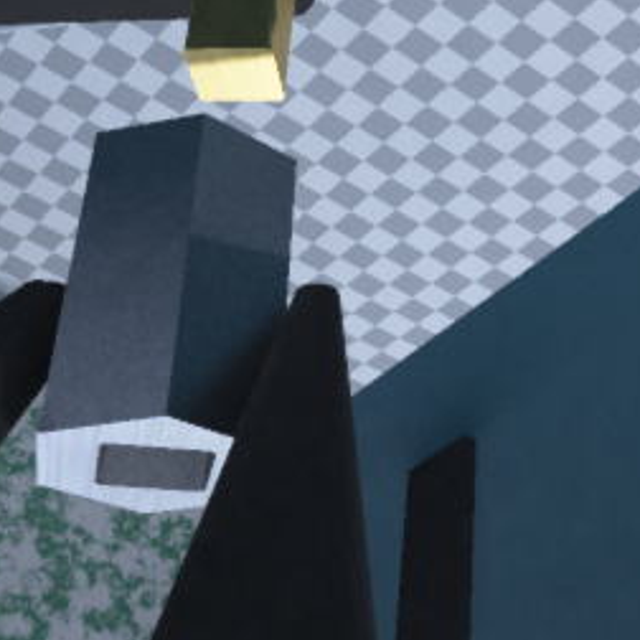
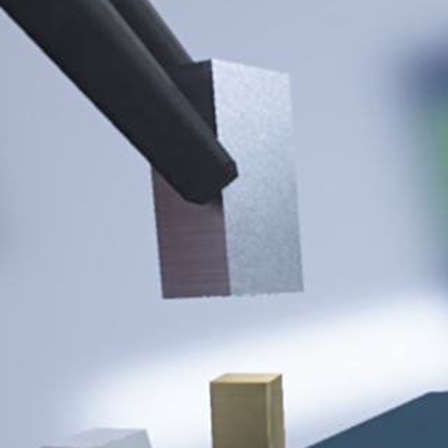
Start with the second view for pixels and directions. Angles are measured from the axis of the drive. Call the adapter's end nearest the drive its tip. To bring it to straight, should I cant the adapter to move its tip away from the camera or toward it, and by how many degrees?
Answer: Tip away from the camera, 3°
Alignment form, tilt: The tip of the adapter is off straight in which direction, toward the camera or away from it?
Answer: The tip is off straight by 3° toward the camera.
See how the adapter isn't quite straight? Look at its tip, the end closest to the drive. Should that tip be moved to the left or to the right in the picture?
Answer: Left
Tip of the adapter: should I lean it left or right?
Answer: Left.
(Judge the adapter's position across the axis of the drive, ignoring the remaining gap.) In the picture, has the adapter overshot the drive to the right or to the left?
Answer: It has overshot to the left.
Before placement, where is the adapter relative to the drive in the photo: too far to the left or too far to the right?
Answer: It's too far to the left.
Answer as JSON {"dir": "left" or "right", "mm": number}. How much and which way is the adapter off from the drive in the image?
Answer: {"dir": "left", "mm": 1.2}
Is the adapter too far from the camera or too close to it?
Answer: Too close to the camera, by 3.6 mm.
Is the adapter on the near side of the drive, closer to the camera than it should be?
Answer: Yes
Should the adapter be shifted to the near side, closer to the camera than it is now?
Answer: No
